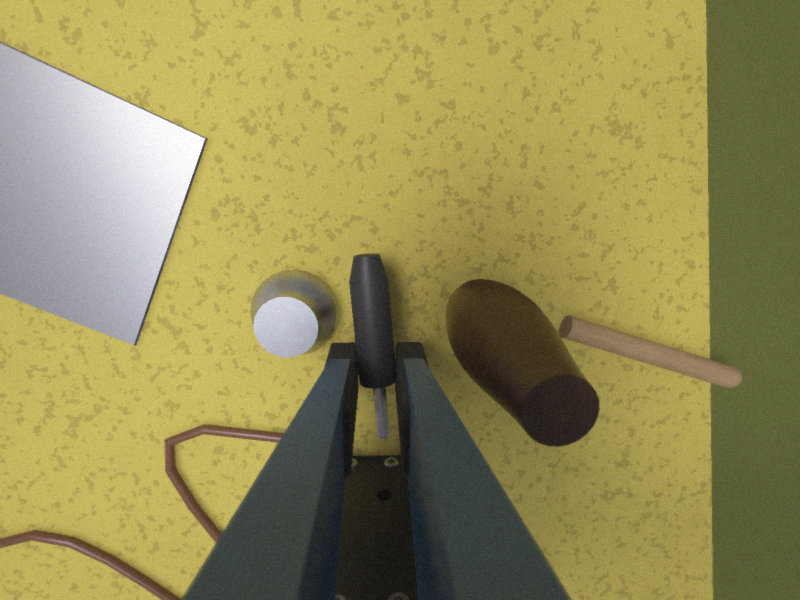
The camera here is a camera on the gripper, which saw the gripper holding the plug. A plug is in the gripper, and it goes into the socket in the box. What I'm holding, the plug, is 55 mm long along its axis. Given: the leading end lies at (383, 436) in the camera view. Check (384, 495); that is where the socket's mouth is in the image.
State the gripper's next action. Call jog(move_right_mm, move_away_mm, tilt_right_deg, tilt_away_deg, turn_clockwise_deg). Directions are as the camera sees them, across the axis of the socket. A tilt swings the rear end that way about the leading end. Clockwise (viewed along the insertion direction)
jog(0.3, -3.3, 5, -1, 0)
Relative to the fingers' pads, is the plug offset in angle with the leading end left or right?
Right
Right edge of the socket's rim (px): (391, 495)
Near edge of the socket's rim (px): (384, 500)
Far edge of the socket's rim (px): (384, 490)
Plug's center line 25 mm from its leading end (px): (376, 357)
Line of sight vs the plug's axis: 59.1°
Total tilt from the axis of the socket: 5.2°
